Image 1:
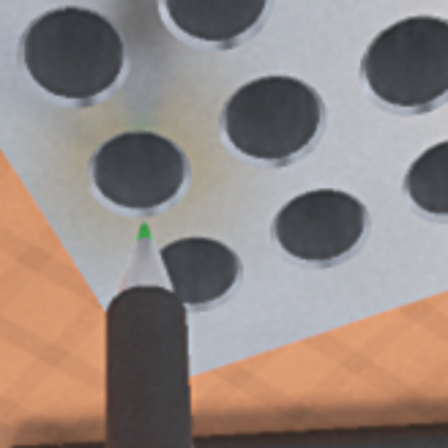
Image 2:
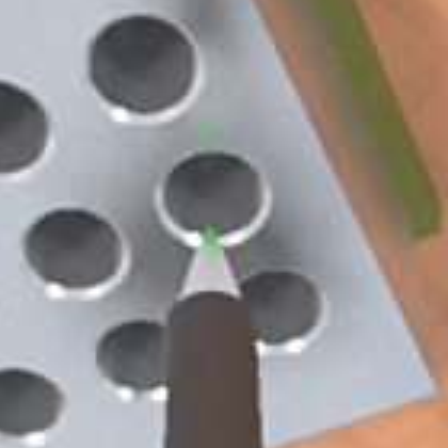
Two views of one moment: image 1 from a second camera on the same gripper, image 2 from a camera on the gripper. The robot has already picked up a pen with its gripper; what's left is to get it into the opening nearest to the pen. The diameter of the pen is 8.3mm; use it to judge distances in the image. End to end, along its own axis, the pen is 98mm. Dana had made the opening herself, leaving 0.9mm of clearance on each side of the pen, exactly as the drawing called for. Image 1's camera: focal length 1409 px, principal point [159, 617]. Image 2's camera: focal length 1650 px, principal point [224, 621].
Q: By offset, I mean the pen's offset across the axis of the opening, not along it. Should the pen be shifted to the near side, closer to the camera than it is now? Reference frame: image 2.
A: No
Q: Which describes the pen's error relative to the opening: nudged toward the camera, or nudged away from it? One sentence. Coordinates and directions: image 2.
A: It's nudged toward the camera.
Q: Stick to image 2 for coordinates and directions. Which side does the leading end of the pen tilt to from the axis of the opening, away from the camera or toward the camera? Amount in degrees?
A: 0 degrees
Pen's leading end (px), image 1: [144, 225]
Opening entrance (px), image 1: [138, 175]
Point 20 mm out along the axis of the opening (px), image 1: [141, 300]
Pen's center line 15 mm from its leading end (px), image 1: [146, 322]
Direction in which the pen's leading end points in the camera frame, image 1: [-0.02, -0.82, 0.58]
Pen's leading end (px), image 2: [209, 231]
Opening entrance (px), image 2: [213, 199]
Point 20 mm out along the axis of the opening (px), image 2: [216, 331]
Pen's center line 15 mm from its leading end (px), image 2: [211, 333]
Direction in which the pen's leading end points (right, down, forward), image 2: [-0.02, -0.76, 0.65]
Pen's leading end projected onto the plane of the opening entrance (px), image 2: [208, 189]
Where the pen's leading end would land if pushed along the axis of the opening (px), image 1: [143, 184]
